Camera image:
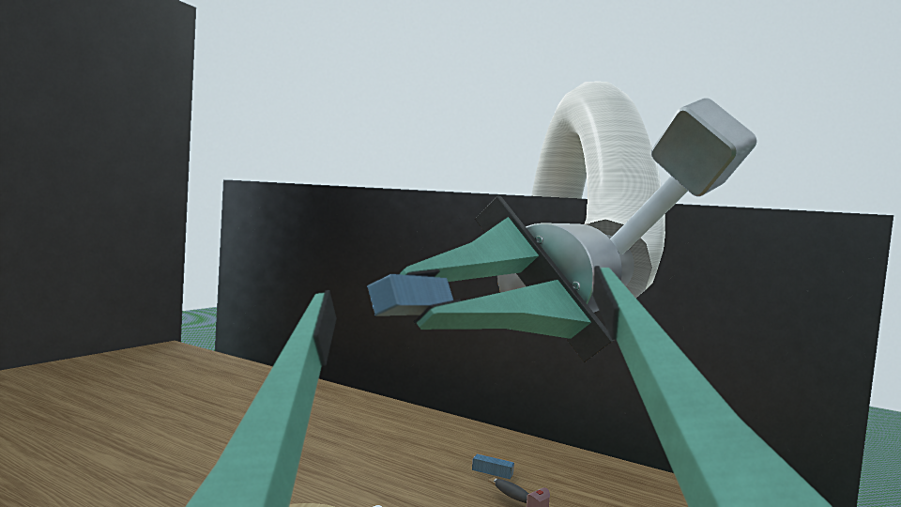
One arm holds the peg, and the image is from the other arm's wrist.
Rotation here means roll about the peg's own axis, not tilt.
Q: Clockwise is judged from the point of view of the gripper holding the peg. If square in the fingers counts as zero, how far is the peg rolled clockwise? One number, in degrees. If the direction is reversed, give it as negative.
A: -17

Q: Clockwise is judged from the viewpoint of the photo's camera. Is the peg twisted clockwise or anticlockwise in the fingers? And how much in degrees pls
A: clockwise, 17°

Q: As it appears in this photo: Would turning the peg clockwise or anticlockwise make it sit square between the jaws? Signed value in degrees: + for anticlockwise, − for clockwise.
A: +17

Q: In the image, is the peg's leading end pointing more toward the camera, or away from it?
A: toward
